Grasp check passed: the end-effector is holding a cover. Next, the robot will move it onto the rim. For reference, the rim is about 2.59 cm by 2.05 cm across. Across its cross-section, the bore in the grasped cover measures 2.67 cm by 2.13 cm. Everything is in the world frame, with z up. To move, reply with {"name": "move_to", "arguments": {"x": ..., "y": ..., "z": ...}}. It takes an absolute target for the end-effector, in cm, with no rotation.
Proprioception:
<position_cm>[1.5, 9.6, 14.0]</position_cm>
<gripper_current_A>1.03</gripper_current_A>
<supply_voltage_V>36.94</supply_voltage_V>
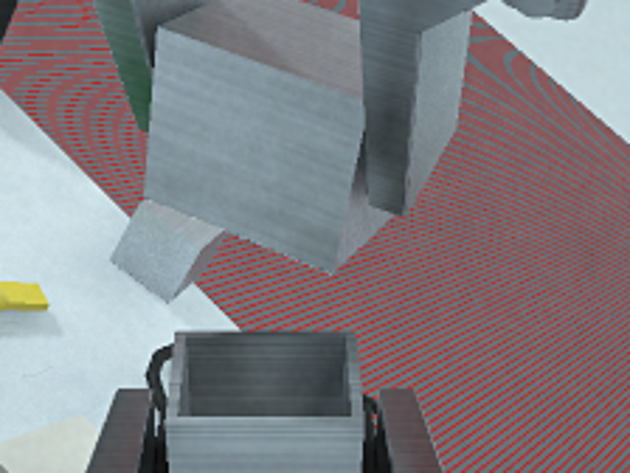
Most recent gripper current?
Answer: 1.03 A
